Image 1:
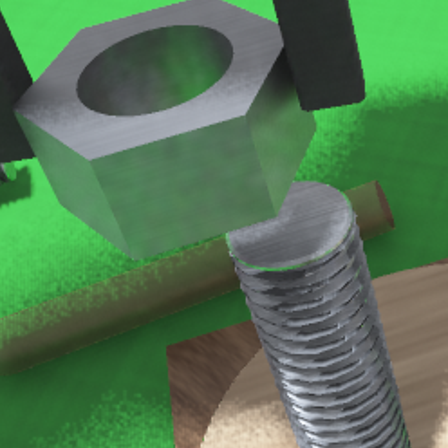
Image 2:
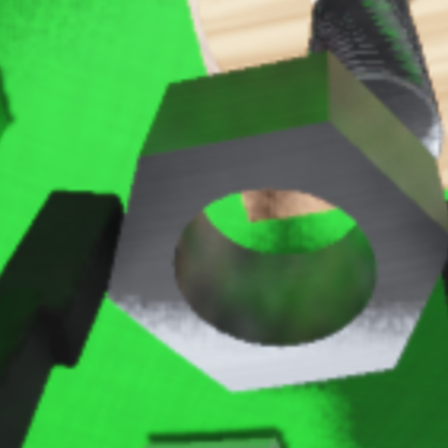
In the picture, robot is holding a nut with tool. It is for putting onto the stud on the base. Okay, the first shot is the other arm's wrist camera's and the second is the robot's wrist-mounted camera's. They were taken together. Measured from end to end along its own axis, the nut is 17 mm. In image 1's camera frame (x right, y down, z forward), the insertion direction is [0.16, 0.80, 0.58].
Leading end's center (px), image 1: (191, 166)
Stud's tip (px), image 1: (288, 219)
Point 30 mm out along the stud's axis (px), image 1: (236, 45)
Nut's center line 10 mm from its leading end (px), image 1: (171, 110)
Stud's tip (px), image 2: (371, 141)
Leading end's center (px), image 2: (282, 186)
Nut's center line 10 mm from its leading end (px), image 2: (278, 234)
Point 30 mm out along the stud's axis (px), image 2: (382, 273)
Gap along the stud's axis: 1.23 cm
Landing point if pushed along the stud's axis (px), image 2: (288, 140)
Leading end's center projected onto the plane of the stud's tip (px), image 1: (215, 231)
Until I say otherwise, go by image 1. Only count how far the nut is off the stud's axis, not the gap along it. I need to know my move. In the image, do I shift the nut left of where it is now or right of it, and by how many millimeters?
Right of it, 10.7 mm
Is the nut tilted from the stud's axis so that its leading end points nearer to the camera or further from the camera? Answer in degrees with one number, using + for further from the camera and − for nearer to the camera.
3
